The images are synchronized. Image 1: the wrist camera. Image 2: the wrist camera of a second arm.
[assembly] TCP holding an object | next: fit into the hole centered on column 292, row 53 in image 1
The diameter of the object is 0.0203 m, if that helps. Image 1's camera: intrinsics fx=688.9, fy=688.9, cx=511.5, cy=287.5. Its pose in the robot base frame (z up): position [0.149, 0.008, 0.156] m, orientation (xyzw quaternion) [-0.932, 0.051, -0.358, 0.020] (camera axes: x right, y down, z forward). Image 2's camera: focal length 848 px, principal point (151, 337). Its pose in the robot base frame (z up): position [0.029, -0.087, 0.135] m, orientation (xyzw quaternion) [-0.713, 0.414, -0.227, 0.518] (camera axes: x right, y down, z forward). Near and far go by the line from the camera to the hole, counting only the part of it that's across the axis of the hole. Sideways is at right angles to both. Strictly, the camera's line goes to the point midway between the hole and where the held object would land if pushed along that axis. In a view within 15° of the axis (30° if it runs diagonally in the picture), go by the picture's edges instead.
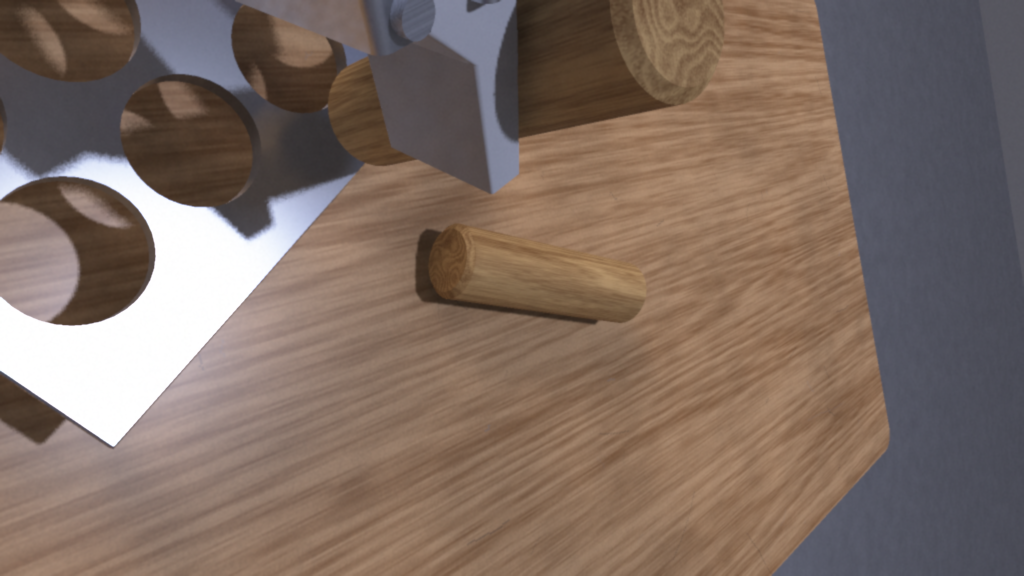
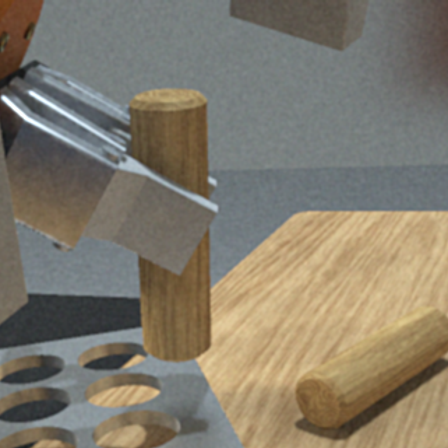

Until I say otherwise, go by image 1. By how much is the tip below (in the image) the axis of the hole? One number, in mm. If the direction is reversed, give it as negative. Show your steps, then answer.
Tip at (373, 114), hole at (292, 53)
Gap along the axis ≈ 11.6 mm
Pushed straight in, it lands at (344, 129)
Its miss has a component of 92.2 px toward the bottom of the picture
Scale that way ≈ 5.25 px/mm
Offset = 92.2 / 5.25 = 17.6 mm
Final answer: 17.6

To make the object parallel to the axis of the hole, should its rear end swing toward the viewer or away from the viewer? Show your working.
Tip at (373, 114)
50 mm back along its center line: (542, 58)
If it were straight, that would be at (553, 23)
The difference has a component of 24.2 px toward the viewer
At about 4.71 px/mm, that's 24.2 / 4.71 = 5.1 mm
Its rear end leans asin(5.1 / 50) = 6° that way, so its tip points away from the viewer
Final answer: away

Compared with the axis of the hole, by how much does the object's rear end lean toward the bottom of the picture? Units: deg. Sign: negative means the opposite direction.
3
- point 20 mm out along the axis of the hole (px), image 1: (340, 16)
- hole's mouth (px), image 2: (123, 389)
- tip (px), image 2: (177, 348)
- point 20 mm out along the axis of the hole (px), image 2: (115, 327)
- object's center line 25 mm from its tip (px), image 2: (174, 270)
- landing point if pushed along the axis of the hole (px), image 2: (181, 383)
